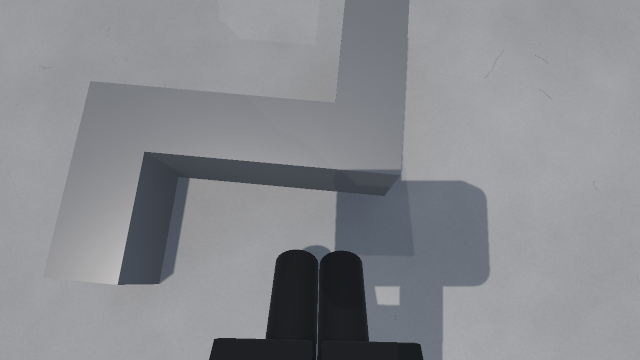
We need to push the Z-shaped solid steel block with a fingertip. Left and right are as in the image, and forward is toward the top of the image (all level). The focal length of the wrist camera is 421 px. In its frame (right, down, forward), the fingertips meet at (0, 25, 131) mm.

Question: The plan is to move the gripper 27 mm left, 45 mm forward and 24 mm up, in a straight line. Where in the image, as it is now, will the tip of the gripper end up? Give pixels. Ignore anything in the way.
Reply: (221, 94)

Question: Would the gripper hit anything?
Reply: No.
